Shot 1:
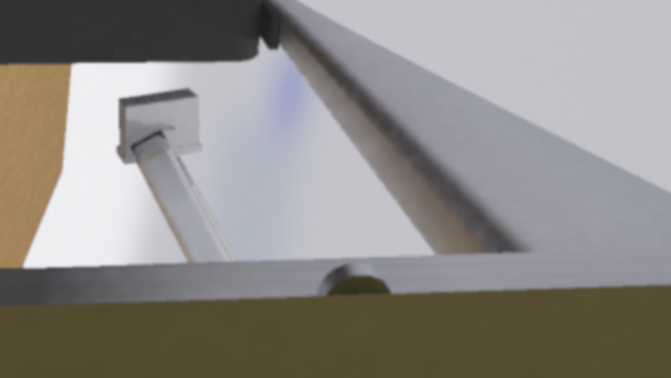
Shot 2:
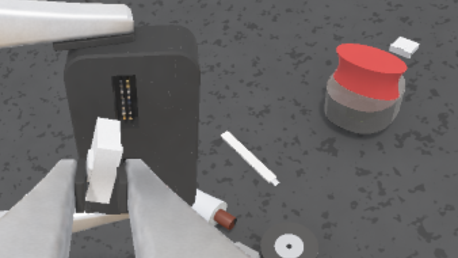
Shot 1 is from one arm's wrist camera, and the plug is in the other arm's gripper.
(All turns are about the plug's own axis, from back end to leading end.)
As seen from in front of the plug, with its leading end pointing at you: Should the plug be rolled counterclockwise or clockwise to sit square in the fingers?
clockwise
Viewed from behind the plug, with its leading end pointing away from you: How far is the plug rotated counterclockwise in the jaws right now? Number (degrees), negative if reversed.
-11
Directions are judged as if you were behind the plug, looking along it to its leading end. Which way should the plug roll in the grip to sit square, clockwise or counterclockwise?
counterclockwise
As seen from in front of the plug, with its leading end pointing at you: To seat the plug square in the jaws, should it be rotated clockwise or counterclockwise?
clockwise
